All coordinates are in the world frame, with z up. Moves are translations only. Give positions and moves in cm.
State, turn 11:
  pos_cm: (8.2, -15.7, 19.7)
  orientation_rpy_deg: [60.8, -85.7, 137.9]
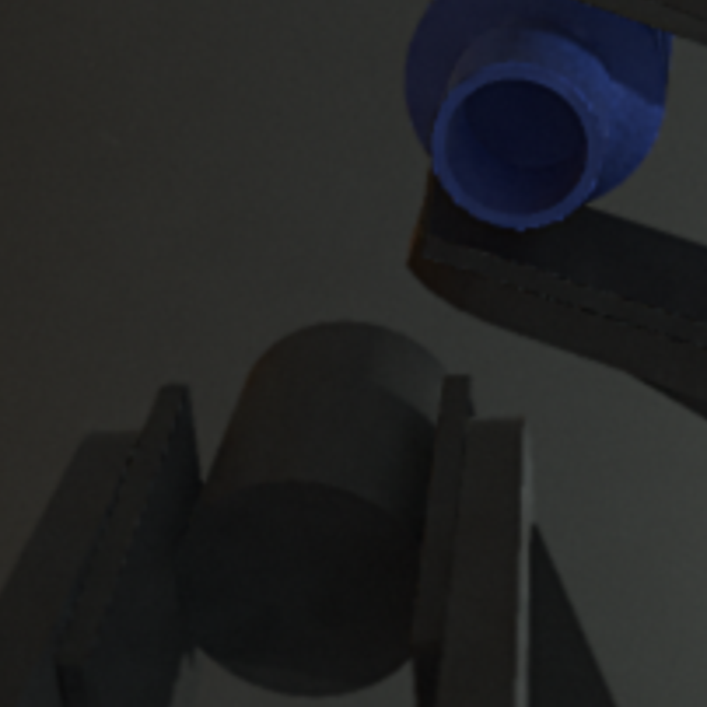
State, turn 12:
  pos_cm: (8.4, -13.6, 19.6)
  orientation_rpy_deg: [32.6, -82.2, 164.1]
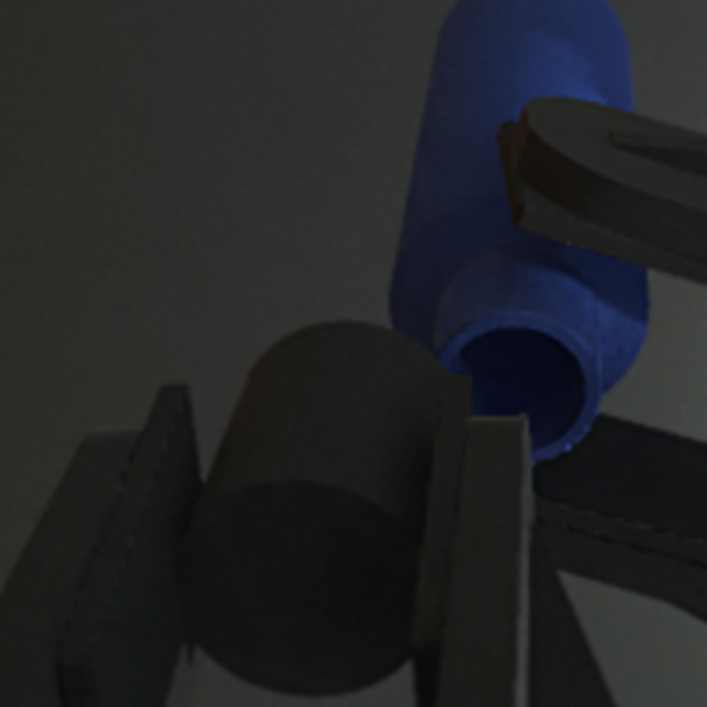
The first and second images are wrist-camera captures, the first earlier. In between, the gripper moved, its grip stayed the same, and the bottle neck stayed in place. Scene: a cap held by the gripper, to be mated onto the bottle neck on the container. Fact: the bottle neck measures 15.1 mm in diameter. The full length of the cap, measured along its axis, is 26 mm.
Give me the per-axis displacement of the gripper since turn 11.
(0.2, 2.1, -0.1)
